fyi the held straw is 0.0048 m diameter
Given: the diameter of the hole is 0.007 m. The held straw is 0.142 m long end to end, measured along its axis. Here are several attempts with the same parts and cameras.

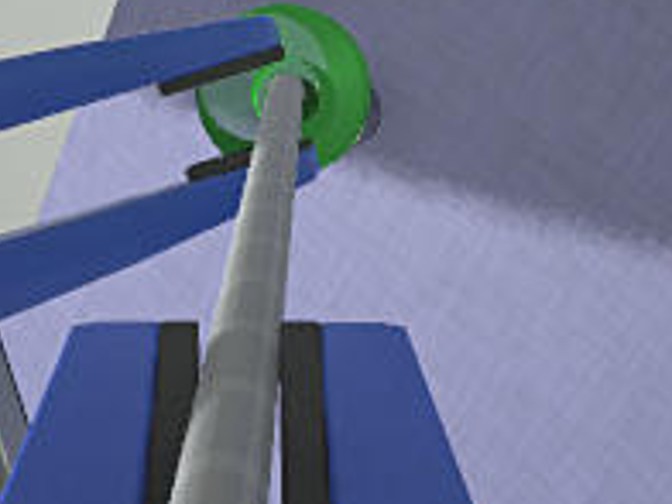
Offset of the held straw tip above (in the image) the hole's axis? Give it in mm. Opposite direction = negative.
2.2
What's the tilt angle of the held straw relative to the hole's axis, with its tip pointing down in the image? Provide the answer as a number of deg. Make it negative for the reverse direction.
-8
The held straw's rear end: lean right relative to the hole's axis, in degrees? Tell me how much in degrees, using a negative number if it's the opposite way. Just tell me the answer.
-5

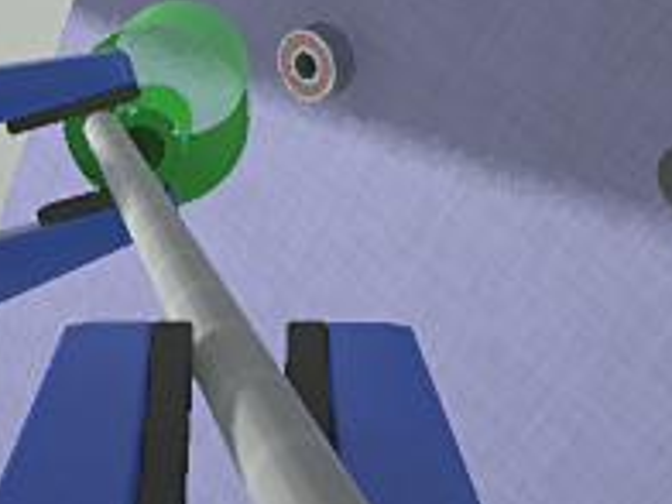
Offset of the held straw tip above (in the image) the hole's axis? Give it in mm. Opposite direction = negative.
4.5
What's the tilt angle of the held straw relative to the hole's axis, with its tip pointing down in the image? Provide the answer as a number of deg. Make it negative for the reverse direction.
-1
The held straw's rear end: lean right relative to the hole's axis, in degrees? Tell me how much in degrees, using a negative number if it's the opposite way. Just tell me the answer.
11

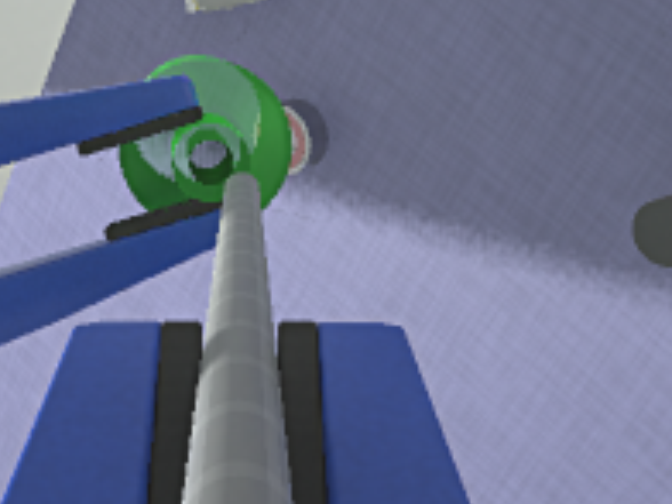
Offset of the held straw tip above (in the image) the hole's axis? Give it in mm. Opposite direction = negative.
-1.6
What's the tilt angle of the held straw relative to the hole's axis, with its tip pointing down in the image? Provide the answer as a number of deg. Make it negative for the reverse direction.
0
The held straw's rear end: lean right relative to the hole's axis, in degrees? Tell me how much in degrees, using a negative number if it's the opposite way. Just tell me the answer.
-3

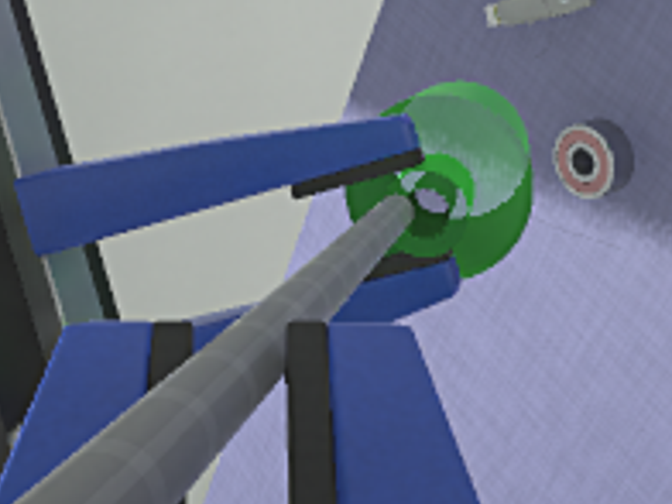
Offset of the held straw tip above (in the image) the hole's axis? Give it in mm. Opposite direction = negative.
0.9
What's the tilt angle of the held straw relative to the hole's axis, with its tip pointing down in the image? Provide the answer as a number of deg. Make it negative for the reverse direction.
2
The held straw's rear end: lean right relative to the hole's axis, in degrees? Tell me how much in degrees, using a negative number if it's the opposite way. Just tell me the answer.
0

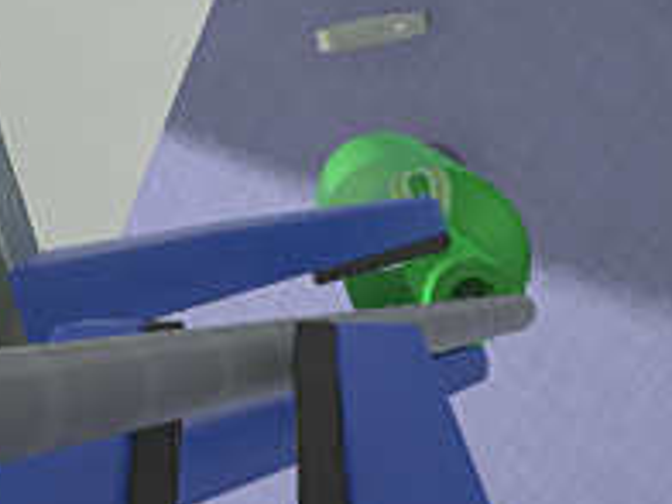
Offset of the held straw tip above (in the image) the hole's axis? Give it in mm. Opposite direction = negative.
0.2
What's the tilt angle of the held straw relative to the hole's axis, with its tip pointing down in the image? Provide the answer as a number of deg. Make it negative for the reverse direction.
9
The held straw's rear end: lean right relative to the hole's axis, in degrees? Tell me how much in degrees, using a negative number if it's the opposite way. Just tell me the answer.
-21

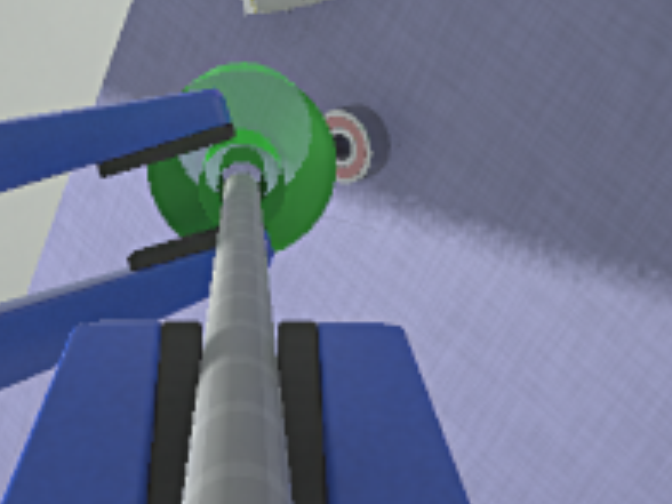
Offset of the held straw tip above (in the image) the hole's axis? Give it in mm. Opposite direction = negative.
0.0
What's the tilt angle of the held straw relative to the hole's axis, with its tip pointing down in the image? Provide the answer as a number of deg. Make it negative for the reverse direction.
0
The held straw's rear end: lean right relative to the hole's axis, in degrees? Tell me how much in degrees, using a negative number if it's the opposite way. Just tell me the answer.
0
